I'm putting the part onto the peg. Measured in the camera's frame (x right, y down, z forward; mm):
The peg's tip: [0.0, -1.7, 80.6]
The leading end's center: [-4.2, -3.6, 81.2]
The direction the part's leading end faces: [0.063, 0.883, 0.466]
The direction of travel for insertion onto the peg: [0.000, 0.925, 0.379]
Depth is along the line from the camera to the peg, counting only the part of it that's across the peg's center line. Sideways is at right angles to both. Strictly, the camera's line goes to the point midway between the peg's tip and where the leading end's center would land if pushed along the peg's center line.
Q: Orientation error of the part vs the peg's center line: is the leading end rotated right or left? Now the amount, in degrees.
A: Right, 3.8°

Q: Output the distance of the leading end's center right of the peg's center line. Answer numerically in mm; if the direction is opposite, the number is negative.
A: -4

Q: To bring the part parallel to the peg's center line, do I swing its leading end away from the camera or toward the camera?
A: Toward

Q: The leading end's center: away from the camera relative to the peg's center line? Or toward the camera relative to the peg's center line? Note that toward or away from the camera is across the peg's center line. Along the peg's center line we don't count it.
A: Away
